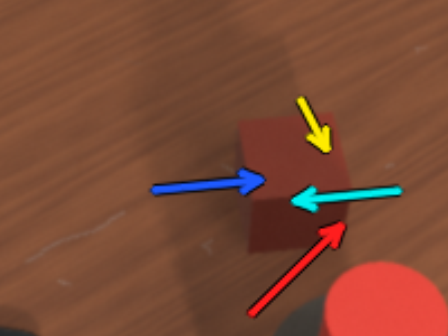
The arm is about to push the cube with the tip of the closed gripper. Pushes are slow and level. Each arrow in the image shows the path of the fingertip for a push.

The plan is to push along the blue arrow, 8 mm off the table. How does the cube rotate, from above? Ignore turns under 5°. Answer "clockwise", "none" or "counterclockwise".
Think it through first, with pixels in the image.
The push goes from (154, 190) to (260, 180).
In the image, it goes mostly right.
The center of mass is at (289, 183). Projected to the push's height, it's at (287, 198).
The push's line passes above the center of mass.
Pushing right, above the center of mass, turns it clockwise.
Answer: clockwise
